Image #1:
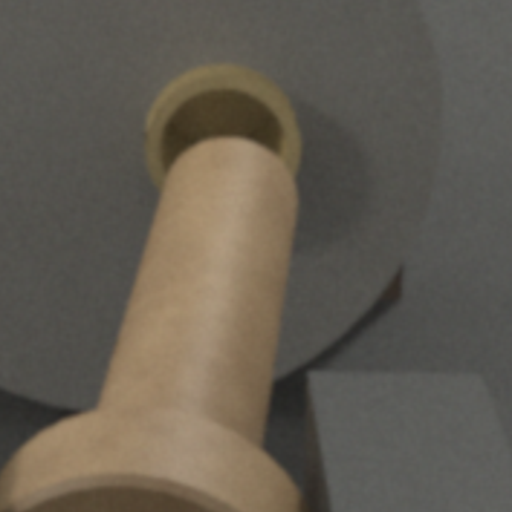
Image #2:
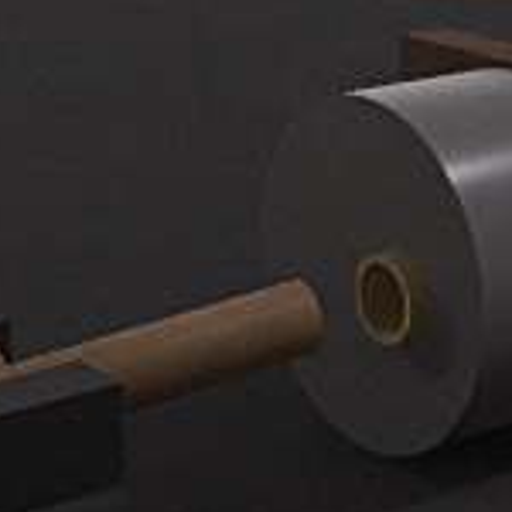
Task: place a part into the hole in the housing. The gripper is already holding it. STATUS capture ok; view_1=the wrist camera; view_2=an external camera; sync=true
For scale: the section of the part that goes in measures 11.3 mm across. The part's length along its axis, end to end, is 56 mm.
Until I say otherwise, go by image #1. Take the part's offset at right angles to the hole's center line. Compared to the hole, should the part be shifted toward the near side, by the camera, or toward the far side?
Toward the far side, 0.6 mm.

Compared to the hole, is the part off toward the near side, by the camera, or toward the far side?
Toward the near side, 0.6 mm.

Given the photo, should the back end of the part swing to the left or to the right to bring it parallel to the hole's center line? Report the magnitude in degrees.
Right, 8.2 degrees

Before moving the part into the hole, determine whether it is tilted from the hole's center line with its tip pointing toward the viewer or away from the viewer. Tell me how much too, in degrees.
Toward, 5.0 degrees

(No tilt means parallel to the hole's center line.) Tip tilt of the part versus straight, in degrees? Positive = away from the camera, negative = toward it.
-5.0°

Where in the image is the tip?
[230, 199]

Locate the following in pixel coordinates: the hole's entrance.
[222, 148]

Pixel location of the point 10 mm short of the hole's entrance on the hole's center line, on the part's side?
[226, 186]

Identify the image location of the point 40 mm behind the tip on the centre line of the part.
[169, 473]

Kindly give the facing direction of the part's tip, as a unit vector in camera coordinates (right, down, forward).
[0.13, -0.28, 0.95]

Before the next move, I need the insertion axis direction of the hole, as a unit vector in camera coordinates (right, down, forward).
[0.00, -0.18, 0.98]

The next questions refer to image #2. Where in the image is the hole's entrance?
[381, 299]

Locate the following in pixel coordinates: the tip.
[305, 316]

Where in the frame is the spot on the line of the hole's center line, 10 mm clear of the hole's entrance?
[330, 313]

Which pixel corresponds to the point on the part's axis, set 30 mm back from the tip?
[122, 373]

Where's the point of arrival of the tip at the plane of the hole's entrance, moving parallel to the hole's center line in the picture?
[382, 296]

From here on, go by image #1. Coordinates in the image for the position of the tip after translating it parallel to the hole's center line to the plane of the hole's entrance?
[224, 142]

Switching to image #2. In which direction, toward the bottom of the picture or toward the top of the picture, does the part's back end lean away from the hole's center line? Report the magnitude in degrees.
Down, 2.4 degrees

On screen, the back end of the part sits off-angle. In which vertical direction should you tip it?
Up
